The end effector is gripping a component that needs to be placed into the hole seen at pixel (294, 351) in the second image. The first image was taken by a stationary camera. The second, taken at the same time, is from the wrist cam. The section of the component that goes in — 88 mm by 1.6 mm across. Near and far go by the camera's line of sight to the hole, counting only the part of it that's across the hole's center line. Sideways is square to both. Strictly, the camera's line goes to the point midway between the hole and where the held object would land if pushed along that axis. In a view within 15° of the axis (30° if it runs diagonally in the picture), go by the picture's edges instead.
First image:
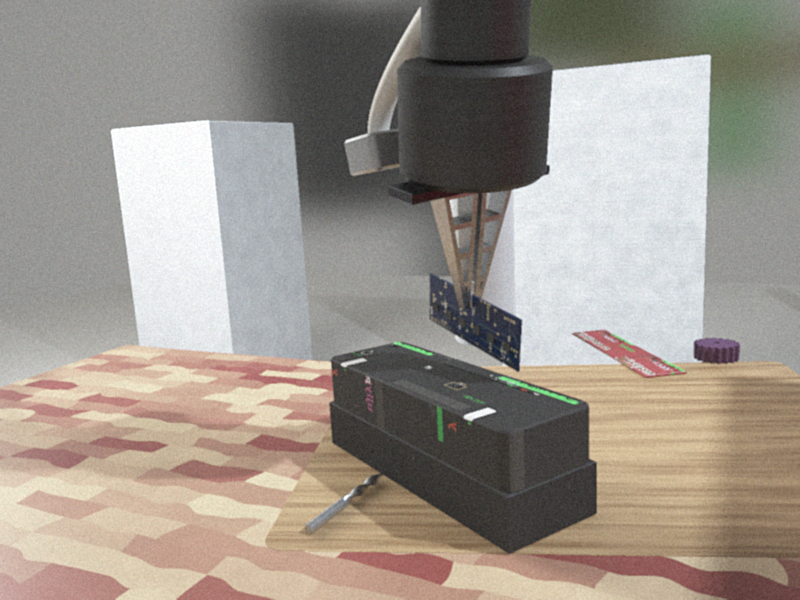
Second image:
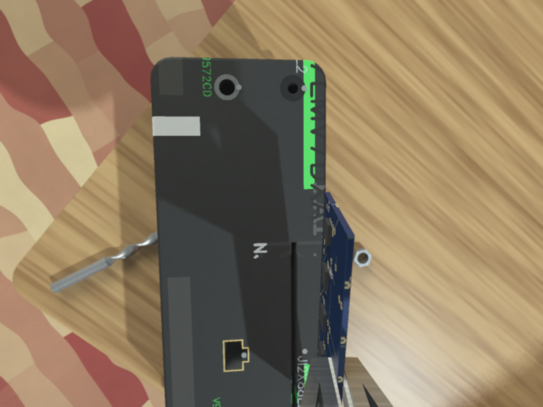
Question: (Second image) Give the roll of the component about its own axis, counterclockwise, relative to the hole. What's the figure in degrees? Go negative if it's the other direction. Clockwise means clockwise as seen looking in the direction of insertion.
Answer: 0
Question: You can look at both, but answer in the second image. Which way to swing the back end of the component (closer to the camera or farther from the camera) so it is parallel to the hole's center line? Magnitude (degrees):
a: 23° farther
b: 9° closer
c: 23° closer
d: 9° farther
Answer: b
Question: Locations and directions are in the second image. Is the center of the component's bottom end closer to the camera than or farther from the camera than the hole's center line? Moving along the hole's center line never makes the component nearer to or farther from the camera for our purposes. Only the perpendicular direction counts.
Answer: Closer
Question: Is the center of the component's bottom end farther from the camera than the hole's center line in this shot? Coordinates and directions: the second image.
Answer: No
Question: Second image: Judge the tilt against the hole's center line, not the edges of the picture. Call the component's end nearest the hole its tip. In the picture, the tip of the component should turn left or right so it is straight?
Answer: left
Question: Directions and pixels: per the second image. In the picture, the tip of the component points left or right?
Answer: right
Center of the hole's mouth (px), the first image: (486,377)
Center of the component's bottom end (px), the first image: (471,343)
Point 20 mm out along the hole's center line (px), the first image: (485,345)
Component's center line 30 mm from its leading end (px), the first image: (472,301)
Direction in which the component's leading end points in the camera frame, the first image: [0.02, 0.91, 0.42]
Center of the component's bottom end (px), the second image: (321,313)
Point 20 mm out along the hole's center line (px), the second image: (303,383)
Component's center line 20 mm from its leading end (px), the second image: (330,356)
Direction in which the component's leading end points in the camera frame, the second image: [0.00, -0.30, 0.95]
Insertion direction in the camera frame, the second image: [-0.10, -0.09, 0.99]
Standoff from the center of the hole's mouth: 1.56 cm
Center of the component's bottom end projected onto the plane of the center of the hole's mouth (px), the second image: (311,297)
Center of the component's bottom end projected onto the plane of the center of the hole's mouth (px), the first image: (472,367)
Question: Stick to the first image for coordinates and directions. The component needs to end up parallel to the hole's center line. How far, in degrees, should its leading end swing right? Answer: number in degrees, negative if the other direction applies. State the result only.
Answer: 3
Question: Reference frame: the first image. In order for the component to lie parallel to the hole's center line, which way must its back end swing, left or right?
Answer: Left
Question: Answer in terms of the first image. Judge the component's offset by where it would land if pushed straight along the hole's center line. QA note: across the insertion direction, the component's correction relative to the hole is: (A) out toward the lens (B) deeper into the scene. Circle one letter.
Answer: A
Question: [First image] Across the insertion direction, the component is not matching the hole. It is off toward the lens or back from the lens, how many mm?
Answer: Back from the lens, 21.6 mm.
